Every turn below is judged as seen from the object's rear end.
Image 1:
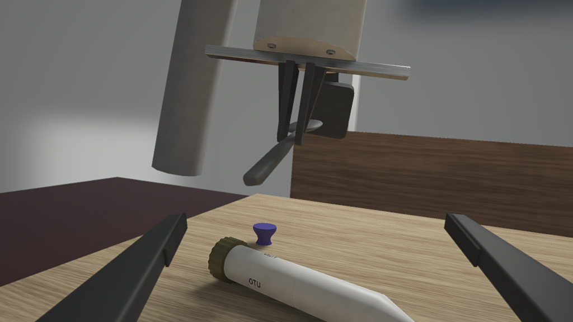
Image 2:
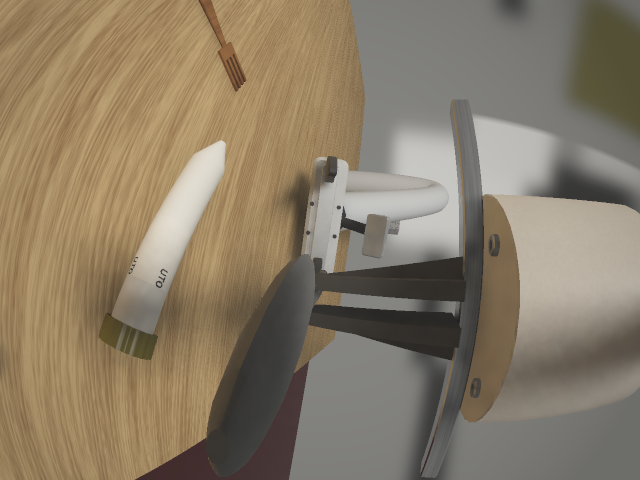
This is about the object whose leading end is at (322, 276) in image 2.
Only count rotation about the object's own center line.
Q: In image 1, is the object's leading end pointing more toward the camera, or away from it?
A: toward
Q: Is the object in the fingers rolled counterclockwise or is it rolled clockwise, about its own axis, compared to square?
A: clockwise
